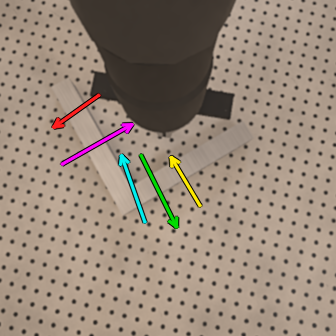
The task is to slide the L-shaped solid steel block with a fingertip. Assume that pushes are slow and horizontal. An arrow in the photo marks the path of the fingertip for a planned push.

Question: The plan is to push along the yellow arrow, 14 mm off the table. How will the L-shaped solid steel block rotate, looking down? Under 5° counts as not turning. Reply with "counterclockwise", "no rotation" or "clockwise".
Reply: counterclockwise
